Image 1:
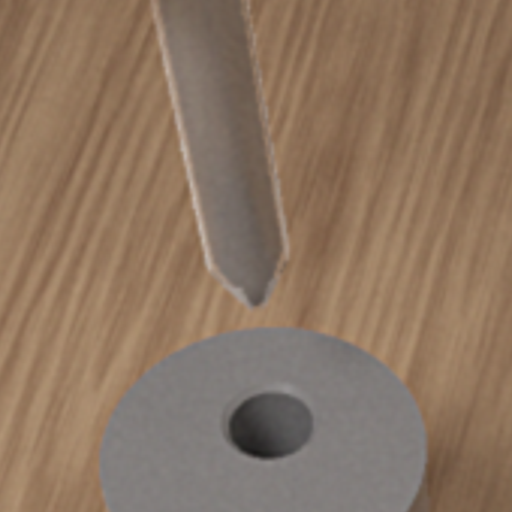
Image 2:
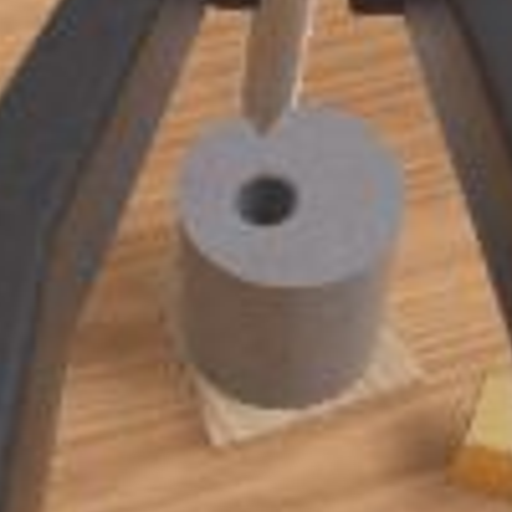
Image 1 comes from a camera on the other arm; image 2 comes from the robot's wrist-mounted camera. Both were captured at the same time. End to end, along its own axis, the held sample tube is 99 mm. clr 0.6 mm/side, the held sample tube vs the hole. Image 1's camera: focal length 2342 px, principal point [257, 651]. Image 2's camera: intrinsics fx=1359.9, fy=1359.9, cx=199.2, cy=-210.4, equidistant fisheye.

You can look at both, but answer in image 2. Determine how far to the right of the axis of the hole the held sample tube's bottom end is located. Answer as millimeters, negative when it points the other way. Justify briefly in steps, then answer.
Bottom at [261, 132], hole at [265, 197]
Gap along the axis ≈ 21.2 mm
Pushed straight in, it lands at [258, 201]
Its miss has a component of 6.3 px to the left
Scale that way ≈ 5.4 px/mm
Offset = 6.3 / 5.4 = 1.2 mm
Answer: -1.2

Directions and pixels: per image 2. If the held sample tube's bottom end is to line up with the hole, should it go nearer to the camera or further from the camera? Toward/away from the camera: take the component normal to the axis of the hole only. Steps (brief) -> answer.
Image 2: bottom at [261, 132], hole at [265, 197]
Image 1: bottom at [256, 303], hole at [270, 420]
Let g be the gap along the axis, d the offset away from image 2's camera, and s the offset to the right in image 2
s ≈ -1.2 mm
In image 2 it looks 11.5 mm out along the axis: 0.57 g + 0.82 d = 11.5
In image 1 it looks 14.6 mm out along the axis: 0.64 g - 0.48 d - 0.6 s = 14.6
Solving: g = 21.2 mm, d = -0.7 mm
Answer: Further

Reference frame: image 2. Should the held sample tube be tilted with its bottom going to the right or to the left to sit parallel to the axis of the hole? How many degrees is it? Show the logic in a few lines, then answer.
Bottom at [261, 132]
30 mm back along its center line: [278, 16]
If it were straight, that would be at [265, 15]
The difference has a component of 13.4 px to the right
At about 6.34 px/mm, that's 13.4 / 6.34 = 2.1 mm
Its top leans asin(2.1 / 30) = 4° that way, so its bottom points to the left
Answer: Right, 4°
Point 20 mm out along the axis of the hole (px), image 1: [258, 318]
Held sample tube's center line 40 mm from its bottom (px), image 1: [213, 73]
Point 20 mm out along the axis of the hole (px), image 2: [268, 132]
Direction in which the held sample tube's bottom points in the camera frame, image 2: [-0.06, 0.79, 0.62]
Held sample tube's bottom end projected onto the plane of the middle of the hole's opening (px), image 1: [269, 412]
